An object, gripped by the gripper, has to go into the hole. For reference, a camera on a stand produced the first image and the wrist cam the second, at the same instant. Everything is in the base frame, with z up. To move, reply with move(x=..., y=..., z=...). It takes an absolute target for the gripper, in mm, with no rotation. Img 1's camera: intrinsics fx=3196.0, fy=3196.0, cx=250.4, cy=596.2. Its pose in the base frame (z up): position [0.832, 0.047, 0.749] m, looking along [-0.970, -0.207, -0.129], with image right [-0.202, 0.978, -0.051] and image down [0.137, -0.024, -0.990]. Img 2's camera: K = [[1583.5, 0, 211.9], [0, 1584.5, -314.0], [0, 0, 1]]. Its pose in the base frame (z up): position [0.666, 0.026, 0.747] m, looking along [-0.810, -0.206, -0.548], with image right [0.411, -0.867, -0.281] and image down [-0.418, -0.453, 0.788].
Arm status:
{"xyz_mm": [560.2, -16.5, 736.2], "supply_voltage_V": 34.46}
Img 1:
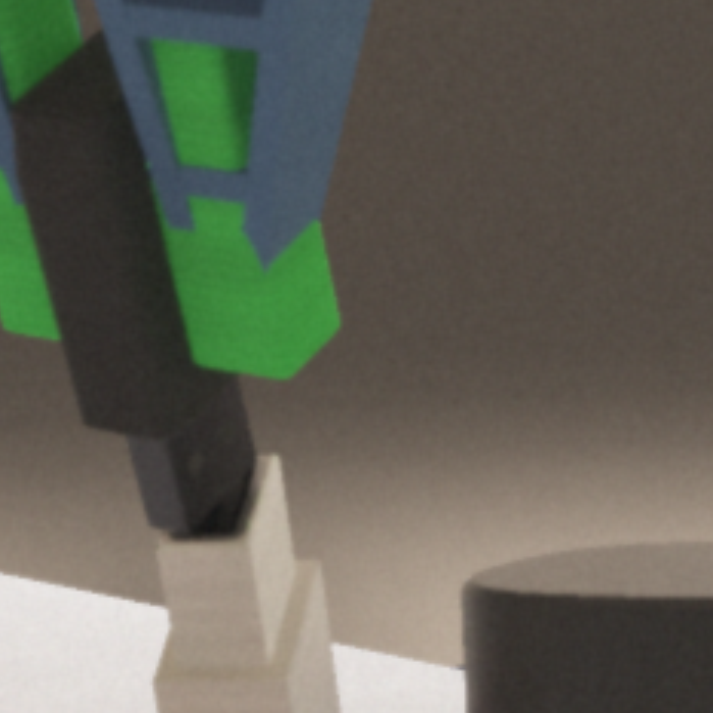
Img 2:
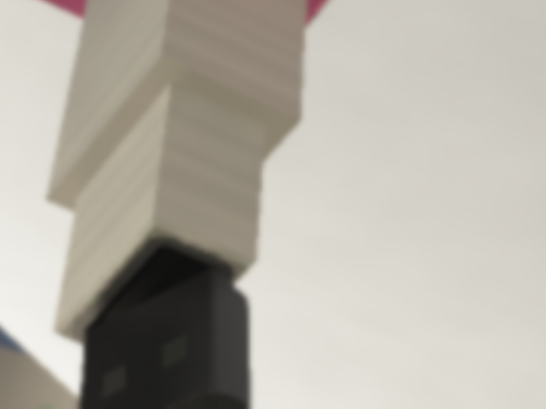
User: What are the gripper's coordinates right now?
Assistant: [560.2, -16.5, 736.2]
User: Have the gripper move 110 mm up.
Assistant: move(x=560.2, y=-16.5, z=846.2)
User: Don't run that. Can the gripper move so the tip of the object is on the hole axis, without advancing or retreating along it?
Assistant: move(x=559.9, y=-15.4, z=736.3)
